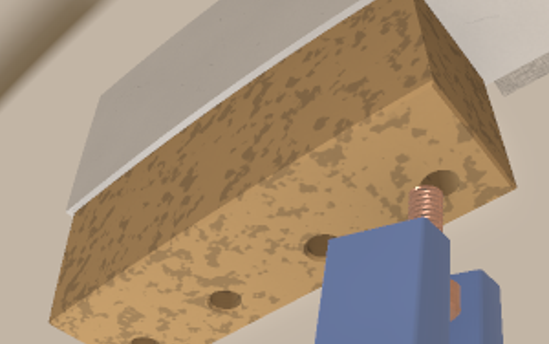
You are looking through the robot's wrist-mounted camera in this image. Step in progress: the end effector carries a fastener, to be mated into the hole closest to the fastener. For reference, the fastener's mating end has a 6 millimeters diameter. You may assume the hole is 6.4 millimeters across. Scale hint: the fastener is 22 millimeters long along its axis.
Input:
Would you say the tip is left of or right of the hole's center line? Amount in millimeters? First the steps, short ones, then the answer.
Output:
Tip at (426,193), hole at (441,186)
Gap along the axis ≈ 0.9 mm
Pushed straight in, it lands at (425,189)
Its miss has a component of 16.9 px left
Scale that way ≈ 5.91 px/mm
Offset = 16.9 / 5.91 = 2.9 mm
Final answer: 2.9 mm left
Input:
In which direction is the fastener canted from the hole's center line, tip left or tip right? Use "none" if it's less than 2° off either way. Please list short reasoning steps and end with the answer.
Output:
Tip at (426,193)
10 mm back along its center line: (425,246)
If it were straight, that would be at (434,237)
The difference has a component of 10.7 px left
At about 6.23 px/mm, that's 10.7 / 6.23 = 1.7 mm
Its back end leans asin(1.7 / 10) = 10° that way, so its tip points right
Final answer: Right
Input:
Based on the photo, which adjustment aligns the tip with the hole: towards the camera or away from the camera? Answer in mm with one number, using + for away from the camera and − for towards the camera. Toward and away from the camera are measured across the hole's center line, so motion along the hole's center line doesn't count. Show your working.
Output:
Tip at (426,193), hole at (441,186)
Gap along the axis ≈ 0.9 mm
Pushed straight in, it lands at (425,189)
Its miss has a component of 0.1 px away from the camera
Scale that way ≈ 4.14 px/mm
Offset = 0.1 / 4.14 = 0.0 mm
Final answer: 0.0
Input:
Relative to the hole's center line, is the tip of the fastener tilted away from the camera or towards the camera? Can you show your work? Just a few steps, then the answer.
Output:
If it were straight, the fastener would be seen about 46° from end-on
It's seen about 60° from end-on
Its back end leans 60 - 46 = 14° away from the camera, so its tip points towards the camera
Final answer: Towards
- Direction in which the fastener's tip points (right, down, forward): [0.03, -0.92, 0.39]
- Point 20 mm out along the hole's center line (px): (460,278)
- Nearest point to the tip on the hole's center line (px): (442,190)
